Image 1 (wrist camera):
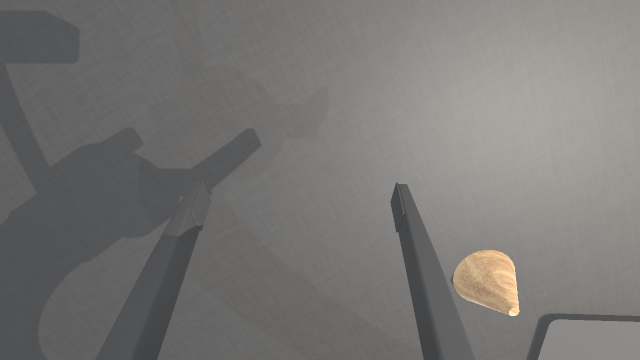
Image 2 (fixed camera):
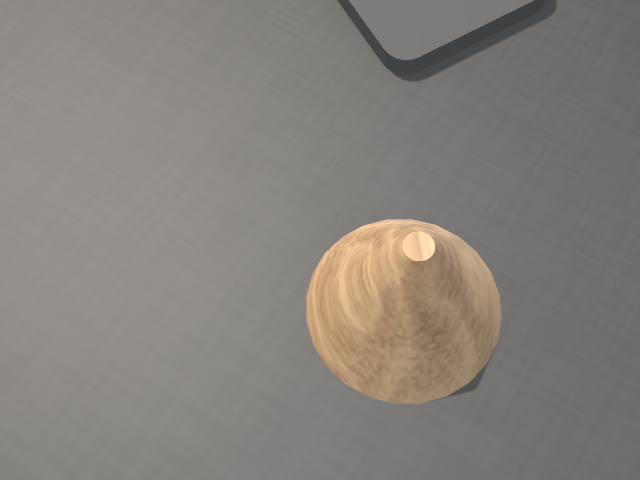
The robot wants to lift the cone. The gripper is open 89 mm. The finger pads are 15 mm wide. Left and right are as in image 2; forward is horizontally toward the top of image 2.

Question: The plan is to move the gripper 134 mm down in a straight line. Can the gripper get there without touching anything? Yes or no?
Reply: No
